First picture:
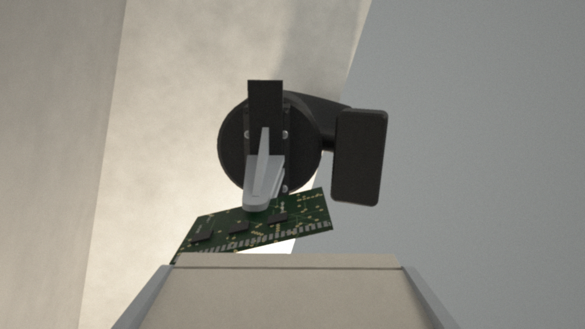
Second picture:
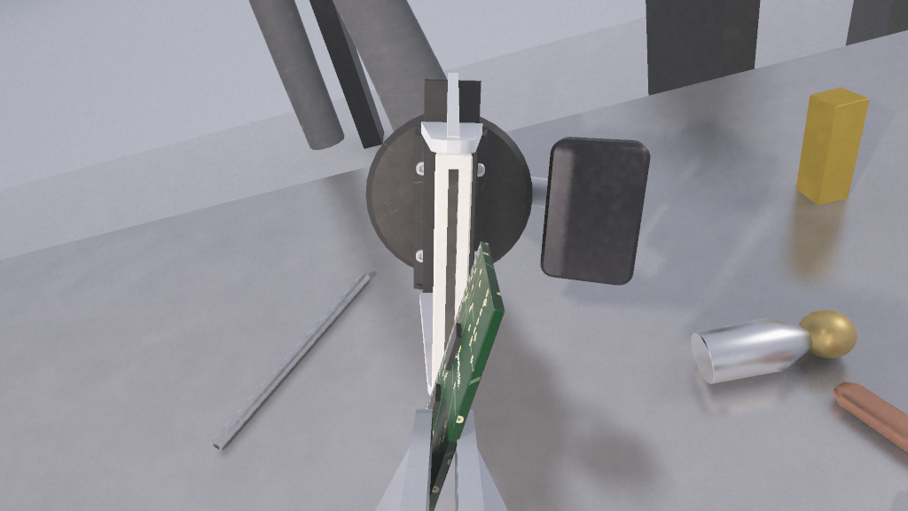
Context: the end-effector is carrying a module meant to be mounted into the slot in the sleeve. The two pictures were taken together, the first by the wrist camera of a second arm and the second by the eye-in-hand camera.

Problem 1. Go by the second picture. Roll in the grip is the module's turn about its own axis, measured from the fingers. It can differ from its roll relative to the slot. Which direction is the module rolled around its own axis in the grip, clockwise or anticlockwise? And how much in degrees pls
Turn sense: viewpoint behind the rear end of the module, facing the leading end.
Clockwise, 15 deg
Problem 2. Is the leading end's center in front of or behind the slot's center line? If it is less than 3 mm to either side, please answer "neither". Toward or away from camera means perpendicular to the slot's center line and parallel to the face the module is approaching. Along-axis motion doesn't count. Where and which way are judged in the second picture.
Behind
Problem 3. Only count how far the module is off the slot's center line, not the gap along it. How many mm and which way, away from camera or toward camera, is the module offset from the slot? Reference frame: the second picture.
12.1 mm away from the camera.
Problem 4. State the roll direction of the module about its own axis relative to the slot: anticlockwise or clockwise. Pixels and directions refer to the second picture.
Clockwise
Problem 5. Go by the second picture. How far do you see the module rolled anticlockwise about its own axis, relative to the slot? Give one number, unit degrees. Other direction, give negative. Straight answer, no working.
-15
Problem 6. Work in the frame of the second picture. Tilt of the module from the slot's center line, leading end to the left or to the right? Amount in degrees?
0 deg
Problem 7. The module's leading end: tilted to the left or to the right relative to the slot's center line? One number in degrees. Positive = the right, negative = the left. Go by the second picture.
0
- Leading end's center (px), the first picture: [250, 247]
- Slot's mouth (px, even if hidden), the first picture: [288, 264]
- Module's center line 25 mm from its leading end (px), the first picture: [257, 213]
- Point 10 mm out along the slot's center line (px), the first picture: [288, 246]
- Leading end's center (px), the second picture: [447, 355]
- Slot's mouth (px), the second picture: [450, 287]
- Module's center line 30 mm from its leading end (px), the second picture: [445, 444]
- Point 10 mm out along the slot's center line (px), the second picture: [450, 304]
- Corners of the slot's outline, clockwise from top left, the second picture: [448, 169], [459, 169], [452, 390], [443, 390]
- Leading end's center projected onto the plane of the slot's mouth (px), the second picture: [447, 334]
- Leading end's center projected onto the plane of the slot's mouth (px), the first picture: [245, 265]
